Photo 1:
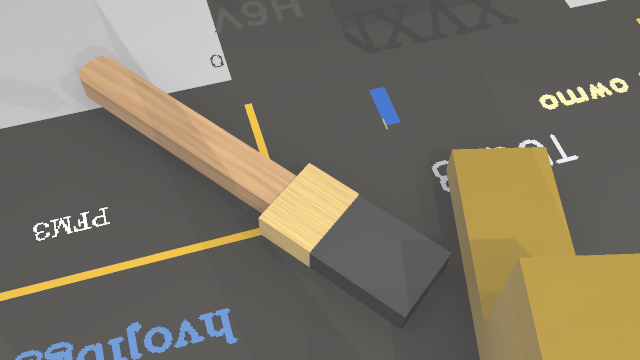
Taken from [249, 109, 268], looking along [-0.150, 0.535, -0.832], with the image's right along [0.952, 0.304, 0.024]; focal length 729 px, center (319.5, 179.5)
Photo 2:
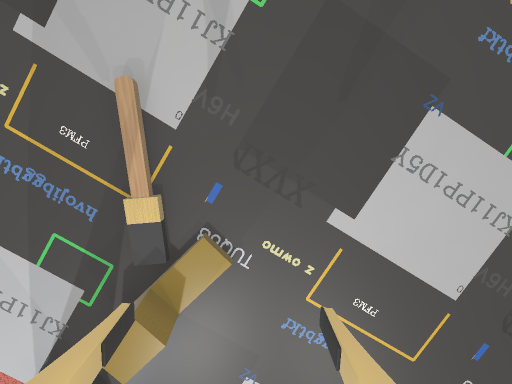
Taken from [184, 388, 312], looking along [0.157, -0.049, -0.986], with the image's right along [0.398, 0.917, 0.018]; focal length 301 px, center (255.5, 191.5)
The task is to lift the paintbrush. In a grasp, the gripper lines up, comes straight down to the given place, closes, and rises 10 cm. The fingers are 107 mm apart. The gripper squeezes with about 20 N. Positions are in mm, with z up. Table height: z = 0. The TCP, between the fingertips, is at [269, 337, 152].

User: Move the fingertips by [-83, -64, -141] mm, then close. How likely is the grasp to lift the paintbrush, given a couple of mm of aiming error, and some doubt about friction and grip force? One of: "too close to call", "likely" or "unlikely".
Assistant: too close to call

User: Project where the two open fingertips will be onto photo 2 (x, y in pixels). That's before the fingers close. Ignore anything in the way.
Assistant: [92, 188] and [199, 191]

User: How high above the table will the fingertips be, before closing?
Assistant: 11 mm

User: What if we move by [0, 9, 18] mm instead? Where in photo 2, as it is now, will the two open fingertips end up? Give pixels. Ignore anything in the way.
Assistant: [136, 324] and [342, 328]

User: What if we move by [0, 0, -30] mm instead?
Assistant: [151, 287] and [310, 290]

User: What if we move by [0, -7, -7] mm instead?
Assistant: [127, 310] and [306, 314]

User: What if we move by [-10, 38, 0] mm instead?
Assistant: [187, 271] and [375, 276]

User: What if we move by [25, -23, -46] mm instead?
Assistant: [146, 317] and [290, 320]

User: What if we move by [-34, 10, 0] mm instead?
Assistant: [121, 252] and [313, 257]

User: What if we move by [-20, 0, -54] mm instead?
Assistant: [150, 248] and [293, 252]
